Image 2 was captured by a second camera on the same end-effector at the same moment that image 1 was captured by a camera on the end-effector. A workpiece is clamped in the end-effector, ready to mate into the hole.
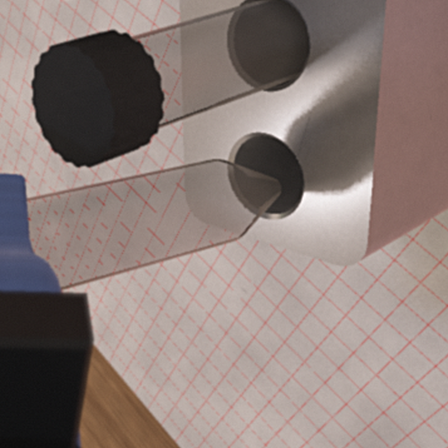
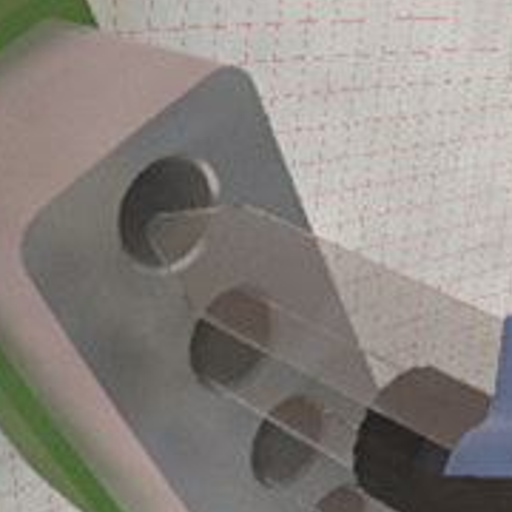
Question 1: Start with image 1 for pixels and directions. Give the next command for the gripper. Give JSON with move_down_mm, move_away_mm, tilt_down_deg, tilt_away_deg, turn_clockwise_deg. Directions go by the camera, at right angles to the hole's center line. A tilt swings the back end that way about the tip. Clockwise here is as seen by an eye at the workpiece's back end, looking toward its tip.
{"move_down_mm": -3.1, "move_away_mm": 2.7, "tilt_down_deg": 8, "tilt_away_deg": 1, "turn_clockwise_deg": 0}
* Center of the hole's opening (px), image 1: [264, 176]
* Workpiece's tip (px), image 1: [272, 188]
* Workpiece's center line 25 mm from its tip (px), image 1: [190, 208]
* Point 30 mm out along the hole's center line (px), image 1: [171, 218]
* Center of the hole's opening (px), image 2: [169, 214]
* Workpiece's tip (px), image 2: [156, 227]
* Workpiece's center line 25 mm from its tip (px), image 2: [267, 282]
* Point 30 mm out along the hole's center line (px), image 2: [287, 269]
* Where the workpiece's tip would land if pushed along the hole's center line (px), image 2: [149, 224]
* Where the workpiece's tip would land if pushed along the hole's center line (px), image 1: [279, 185]
